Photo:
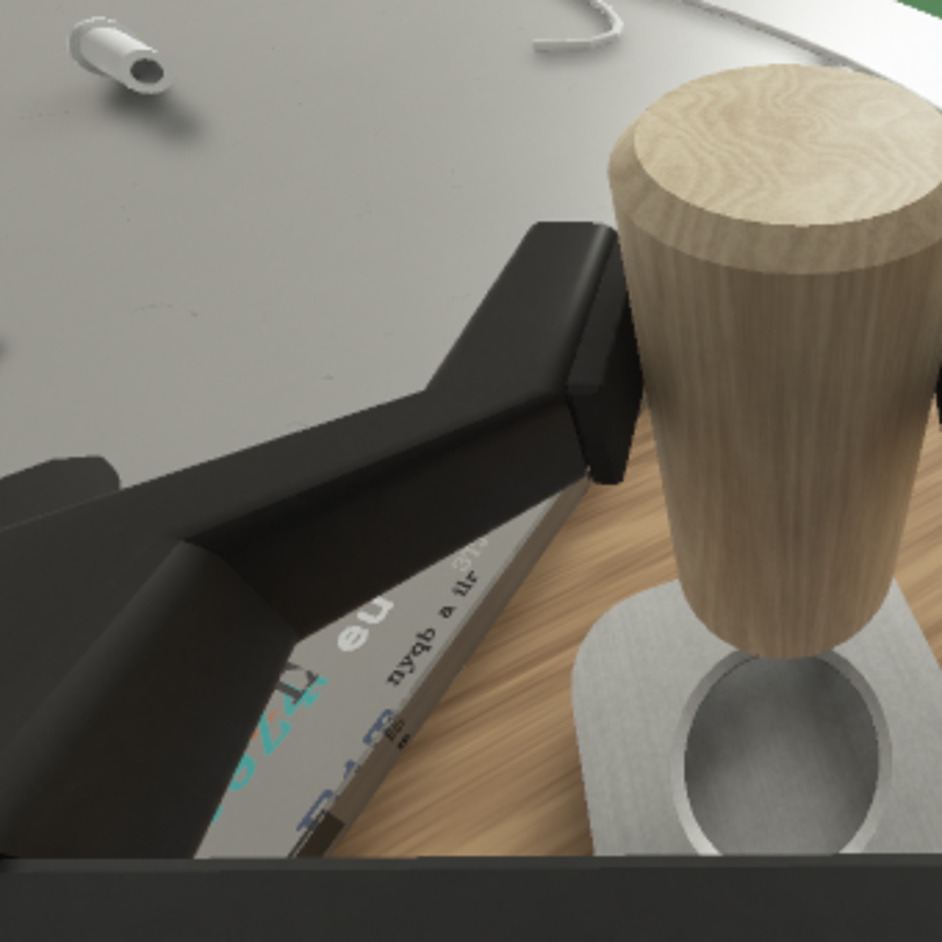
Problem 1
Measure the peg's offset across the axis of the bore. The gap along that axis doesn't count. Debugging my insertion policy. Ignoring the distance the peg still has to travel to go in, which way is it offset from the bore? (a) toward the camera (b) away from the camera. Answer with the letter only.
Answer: b
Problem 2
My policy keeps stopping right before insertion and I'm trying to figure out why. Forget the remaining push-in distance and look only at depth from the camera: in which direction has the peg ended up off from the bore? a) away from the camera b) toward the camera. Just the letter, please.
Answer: a
